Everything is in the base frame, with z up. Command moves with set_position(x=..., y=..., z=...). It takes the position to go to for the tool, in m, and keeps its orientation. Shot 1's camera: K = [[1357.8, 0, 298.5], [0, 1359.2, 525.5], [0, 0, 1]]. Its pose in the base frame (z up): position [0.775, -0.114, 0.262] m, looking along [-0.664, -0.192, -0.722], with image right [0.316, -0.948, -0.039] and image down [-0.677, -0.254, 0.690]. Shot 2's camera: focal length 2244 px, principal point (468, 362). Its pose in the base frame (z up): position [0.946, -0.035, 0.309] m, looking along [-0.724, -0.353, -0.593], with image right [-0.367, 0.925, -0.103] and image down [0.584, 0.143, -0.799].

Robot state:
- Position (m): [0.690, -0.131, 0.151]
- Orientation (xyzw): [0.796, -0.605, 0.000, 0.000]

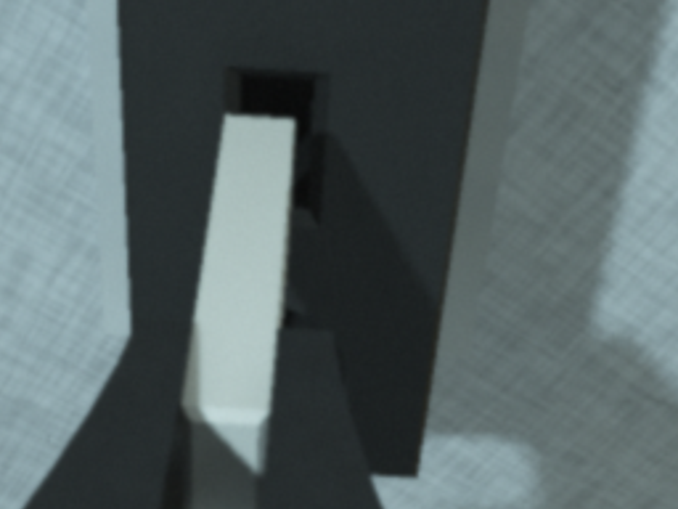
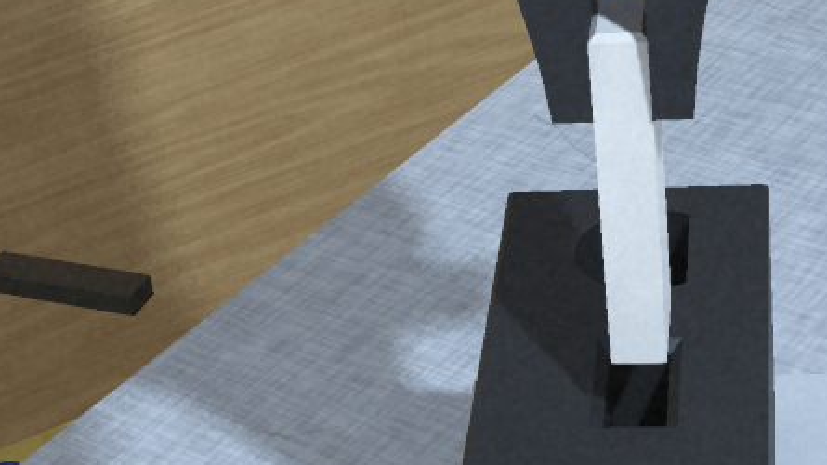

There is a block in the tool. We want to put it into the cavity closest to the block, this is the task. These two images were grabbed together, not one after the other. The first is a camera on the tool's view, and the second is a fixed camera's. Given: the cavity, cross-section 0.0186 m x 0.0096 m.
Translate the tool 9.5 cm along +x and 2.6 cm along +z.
set_position(x=0.785, y=-0.131, z=0.177)

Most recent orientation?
[0.796, -0.605, 0.000, 0.000]
